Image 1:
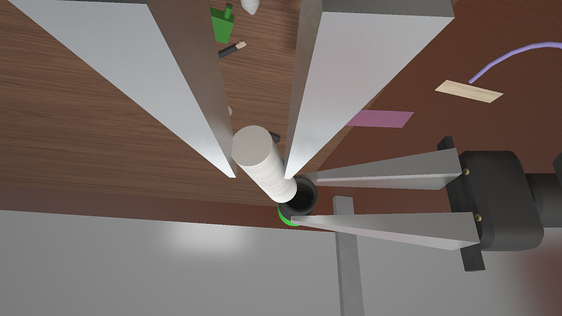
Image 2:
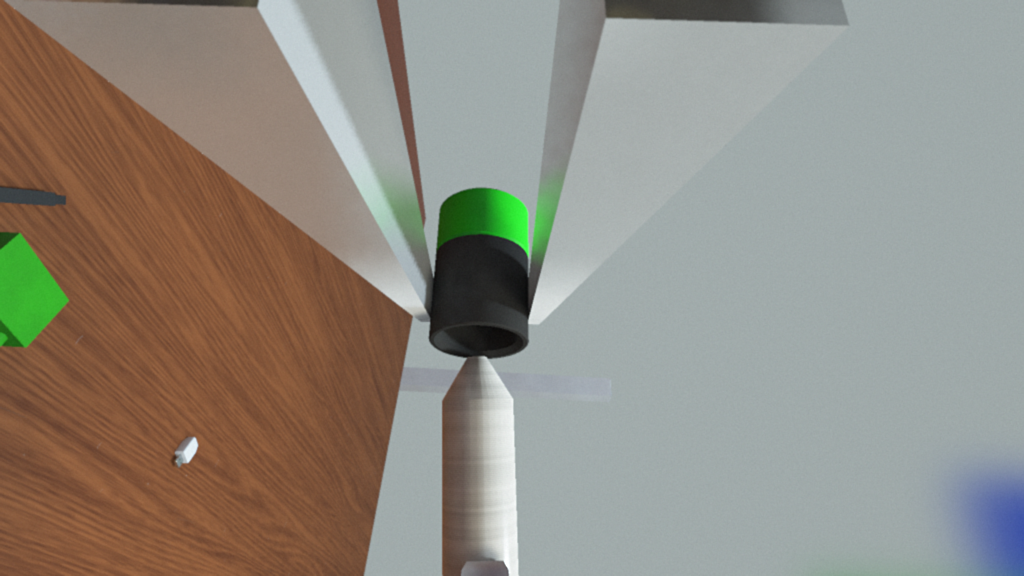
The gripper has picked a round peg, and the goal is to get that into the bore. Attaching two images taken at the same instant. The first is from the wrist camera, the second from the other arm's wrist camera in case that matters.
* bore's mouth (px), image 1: (299, 194)
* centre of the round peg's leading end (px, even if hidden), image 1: (285, 192)
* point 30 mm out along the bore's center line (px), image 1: (303, 180)
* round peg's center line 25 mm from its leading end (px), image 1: (278, 182)
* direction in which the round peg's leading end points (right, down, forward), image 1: [0.20, 0.36, 0.91]
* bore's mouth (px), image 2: (478, 342)
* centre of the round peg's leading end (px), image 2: (476, 357)
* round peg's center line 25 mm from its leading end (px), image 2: (478, 443)
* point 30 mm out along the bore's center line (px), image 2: (474, 450)
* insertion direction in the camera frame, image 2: [0.01, -0.89, 0.46]
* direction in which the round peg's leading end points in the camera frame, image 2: [-0.03, -0.97, 0.22]
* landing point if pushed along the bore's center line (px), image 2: (476, 354)
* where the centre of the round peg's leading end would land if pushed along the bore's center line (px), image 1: (285, 192)
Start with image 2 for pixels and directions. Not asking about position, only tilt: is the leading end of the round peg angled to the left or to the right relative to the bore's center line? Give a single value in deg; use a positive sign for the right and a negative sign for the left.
-3.3
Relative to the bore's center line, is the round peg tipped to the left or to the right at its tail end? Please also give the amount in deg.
3.3° right
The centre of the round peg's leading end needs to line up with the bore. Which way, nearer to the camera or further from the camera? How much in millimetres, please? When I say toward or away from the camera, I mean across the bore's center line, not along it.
10.0 mm nearer
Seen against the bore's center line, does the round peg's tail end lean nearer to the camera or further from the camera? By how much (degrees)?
14.0° further
